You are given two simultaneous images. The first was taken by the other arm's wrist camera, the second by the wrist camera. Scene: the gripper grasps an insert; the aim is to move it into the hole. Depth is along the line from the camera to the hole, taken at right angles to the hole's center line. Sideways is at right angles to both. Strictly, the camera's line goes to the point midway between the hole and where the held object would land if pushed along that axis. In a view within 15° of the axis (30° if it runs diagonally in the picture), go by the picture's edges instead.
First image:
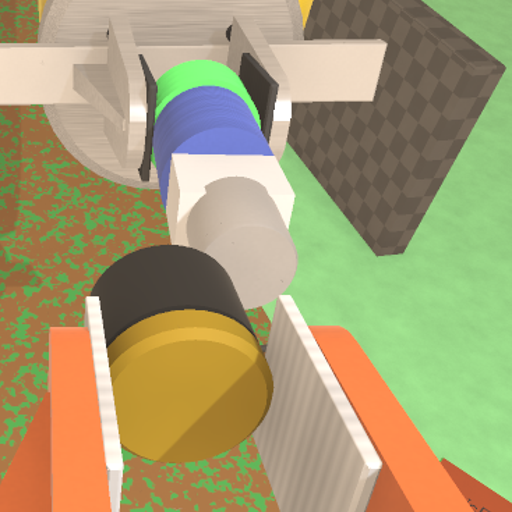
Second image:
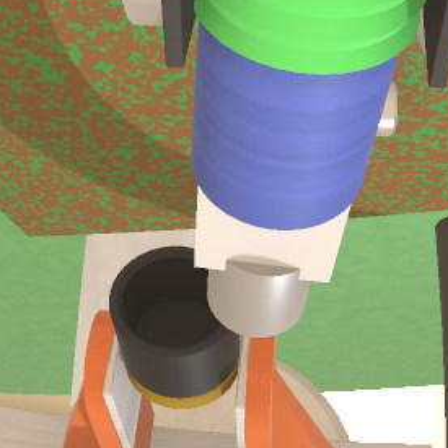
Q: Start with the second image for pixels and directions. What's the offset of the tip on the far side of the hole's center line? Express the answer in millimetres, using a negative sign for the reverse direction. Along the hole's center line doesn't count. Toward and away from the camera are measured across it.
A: -5.4
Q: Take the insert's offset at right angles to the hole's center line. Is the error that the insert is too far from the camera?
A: No
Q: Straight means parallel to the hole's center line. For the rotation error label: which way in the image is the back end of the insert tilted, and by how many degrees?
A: Right, 4.4°
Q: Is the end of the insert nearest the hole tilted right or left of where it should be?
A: left
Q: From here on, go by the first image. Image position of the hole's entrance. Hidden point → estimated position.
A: (160, 309)
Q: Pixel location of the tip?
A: (246, 269)
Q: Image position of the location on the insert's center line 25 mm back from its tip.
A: (226, 206)
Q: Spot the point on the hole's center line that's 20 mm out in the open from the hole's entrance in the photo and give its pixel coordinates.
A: (144, 250)
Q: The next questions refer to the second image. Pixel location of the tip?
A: (256, 297)
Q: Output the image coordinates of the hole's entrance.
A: (173, 298)
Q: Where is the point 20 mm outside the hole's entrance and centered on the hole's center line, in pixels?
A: (164, 233)
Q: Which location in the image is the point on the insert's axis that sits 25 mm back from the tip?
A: (270, 208)
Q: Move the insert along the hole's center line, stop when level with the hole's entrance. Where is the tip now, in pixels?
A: (256, 319)
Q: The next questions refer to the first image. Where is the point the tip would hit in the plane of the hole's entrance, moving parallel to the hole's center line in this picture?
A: (258, 293)
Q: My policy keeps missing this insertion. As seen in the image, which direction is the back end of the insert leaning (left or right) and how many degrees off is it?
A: Right, 3.9 degrees
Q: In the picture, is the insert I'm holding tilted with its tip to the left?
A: Yes
